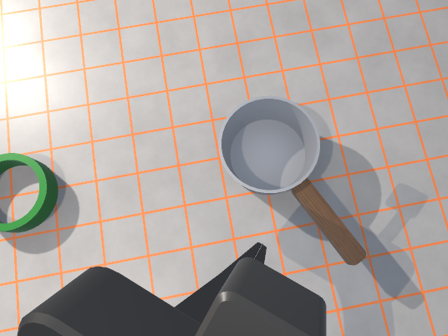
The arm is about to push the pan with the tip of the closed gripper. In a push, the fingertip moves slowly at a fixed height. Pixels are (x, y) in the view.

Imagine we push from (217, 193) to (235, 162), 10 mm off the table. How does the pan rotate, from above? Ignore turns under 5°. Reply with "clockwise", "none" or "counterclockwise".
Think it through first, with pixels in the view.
In the view, it goes mostly up.
The center of mass is at (272, 156).
The push's line passes left of the center of mass.
Pushing up, left of the center of mass, turns it clockwise.
Answer: clockwise
